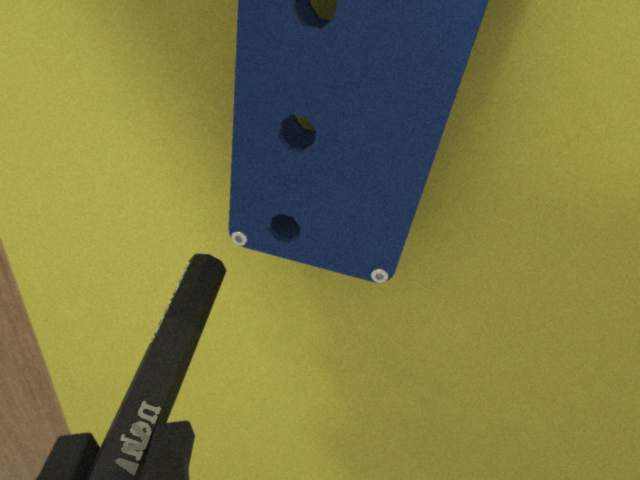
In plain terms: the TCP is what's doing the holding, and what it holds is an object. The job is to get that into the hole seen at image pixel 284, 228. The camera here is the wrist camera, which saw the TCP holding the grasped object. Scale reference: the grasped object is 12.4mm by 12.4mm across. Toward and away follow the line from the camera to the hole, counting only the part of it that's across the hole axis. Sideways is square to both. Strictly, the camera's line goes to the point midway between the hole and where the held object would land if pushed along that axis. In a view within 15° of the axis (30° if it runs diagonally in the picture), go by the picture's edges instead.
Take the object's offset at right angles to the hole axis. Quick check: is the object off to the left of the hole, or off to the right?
It's off to the left.
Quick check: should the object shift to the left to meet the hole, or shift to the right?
It should shift to the right.
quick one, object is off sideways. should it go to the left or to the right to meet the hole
to the right
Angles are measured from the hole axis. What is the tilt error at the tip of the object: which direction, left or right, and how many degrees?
Left, 9.6°
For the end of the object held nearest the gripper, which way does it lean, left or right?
right
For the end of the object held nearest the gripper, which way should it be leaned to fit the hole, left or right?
left
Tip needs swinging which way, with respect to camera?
Away from the camera.
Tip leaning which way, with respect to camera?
Toward the camera.
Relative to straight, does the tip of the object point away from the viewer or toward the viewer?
toward
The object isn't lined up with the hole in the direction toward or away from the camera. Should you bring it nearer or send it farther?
Nearer
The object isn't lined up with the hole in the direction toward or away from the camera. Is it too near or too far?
Too far
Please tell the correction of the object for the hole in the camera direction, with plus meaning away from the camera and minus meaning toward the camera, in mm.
-11 mm
